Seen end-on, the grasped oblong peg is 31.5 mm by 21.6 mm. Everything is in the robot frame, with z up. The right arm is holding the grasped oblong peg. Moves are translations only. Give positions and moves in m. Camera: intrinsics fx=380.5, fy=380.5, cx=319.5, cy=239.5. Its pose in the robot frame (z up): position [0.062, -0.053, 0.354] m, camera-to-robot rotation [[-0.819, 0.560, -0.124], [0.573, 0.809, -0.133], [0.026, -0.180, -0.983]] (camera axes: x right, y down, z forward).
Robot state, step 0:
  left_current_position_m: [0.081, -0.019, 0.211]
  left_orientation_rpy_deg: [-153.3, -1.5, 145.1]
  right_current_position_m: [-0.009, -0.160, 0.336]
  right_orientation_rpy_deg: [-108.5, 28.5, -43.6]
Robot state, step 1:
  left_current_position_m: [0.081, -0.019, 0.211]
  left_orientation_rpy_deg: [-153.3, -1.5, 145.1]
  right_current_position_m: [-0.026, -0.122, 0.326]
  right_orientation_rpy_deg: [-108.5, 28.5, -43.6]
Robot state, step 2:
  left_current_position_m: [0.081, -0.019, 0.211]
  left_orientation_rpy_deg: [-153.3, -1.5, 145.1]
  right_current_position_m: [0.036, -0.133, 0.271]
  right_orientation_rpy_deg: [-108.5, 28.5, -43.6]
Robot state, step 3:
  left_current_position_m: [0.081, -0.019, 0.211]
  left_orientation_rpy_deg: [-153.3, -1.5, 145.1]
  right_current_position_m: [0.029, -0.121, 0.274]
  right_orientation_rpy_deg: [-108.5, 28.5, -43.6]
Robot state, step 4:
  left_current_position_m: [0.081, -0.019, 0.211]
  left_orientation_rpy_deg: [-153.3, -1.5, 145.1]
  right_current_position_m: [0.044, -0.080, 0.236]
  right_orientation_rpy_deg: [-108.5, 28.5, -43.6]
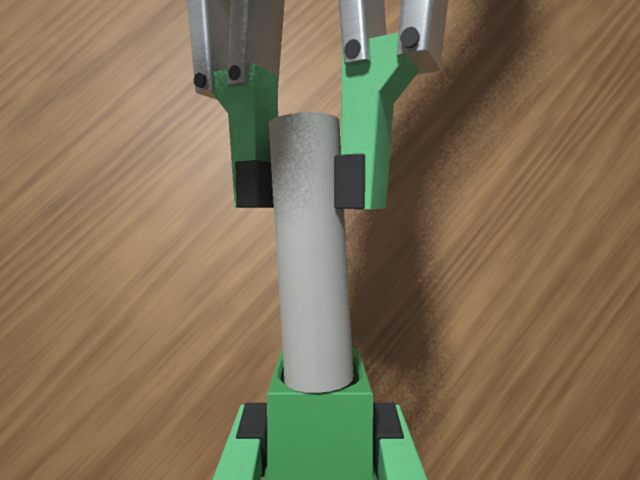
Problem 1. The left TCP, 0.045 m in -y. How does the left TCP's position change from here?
[0.000, -0.045, 0.000]
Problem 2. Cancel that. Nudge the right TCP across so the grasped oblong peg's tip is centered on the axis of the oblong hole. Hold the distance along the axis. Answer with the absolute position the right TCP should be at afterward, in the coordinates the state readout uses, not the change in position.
[0.043, -0.081, 0.230]
